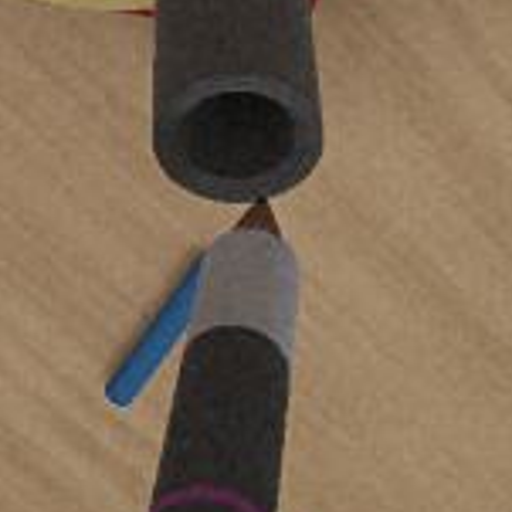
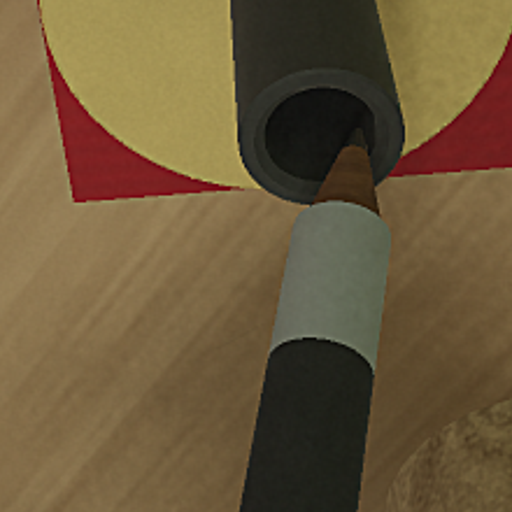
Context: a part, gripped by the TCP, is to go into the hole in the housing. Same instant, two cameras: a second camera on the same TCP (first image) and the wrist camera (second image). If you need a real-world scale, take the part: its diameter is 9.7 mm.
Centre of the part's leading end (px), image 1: (262, 198)
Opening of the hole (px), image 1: (238, 143)
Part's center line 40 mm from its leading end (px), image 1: (224, 437)
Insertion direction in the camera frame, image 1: [0.04, -0.55, 0.84]
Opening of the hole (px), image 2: (321, 141)
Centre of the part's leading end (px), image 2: (357, 130)
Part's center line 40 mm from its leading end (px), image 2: (306, 456)
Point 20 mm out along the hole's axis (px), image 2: (338, 256)
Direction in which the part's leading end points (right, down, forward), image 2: [0.22, -0.69, 0.68]
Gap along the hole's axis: 3.7 mm
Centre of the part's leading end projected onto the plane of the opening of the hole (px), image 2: (354, 111)
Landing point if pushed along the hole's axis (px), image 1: (261, 174)

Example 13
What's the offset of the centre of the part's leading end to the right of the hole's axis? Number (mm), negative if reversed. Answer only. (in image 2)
4.0

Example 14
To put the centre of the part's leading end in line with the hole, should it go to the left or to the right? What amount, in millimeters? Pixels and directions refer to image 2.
Left, 4.0 mm

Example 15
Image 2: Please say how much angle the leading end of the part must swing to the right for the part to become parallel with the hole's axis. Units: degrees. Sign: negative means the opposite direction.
-13

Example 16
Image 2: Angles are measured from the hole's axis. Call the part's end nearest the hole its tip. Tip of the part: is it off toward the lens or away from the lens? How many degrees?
Toward the lens, 10°

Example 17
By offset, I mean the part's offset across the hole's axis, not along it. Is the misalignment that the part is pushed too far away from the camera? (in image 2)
No

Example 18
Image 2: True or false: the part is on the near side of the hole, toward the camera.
True

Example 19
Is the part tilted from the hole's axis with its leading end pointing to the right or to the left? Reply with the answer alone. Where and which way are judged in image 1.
Right
